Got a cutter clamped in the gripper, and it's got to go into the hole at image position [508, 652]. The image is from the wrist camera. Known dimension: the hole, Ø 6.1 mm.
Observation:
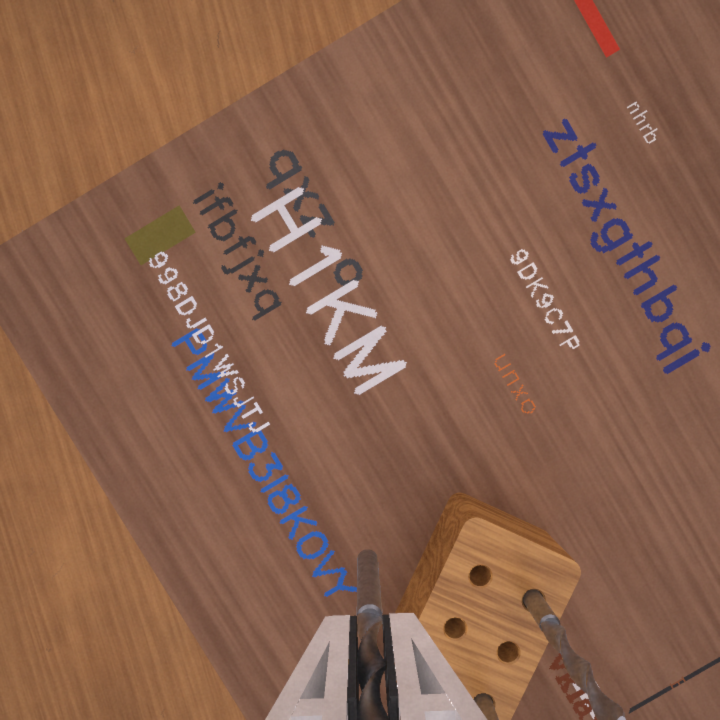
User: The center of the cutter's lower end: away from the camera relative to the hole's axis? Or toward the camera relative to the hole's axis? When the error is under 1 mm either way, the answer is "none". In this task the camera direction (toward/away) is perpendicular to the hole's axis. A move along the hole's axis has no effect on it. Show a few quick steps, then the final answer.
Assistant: Leading end at (367, 558), hole at (508, 652)
Gap along the axis ≈ 10.4 mm
Pushed straight in, it lands at (366, 542)
Its miss has a component of 146.6 px toward the camera
Scale that way ≈ 3.44 px/mm
Offset = 146.6 / 3.44 = 42.6 mm
=> toward
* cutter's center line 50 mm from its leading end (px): (372, 693)
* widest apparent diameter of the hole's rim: 21 px
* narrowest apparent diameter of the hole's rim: 21 px
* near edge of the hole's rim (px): (505, 643)
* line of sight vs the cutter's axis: 24 degrees
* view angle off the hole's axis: 35 degrees
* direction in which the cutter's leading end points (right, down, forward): [0.00, -0.04, 1.00]
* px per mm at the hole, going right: 3.5
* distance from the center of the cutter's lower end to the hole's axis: 51.7 mm
